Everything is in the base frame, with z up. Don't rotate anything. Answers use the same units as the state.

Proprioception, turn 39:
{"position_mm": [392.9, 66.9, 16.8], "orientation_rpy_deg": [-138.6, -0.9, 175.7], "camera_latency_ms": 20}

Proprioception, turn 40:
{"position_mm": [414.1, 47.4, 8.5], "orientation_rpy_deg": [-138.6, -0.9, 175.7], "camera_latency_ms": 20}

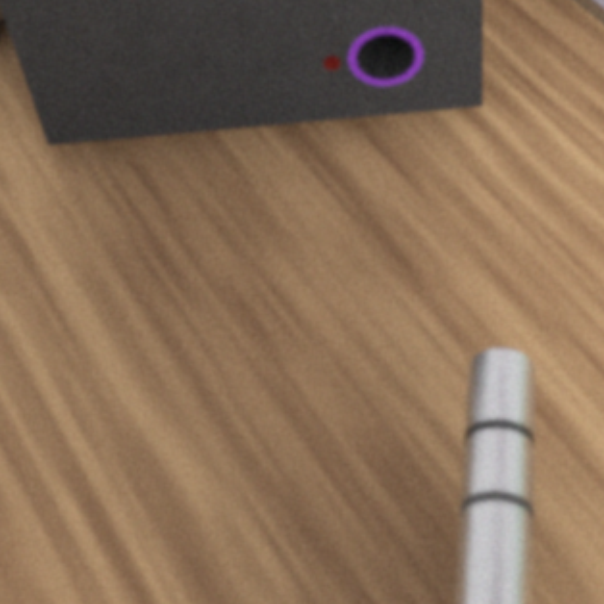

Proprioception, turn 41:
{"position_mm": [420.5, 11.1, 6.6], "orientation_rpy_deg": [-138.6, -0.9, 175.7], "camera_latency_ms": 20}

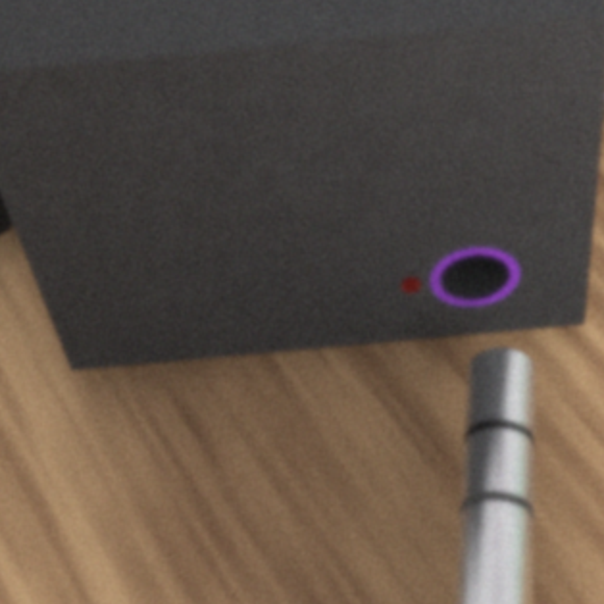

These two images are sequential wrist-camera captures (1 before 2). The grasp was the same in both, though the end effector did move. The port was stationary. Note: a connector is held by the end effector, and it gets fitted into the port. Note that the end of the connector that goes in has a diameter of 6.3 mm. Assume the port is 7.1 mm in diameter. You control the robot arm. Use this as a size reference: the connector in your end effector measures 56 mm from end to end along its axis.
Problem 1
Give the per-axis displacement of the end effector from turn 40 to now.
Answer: [6.4, -36.3, -1.9]
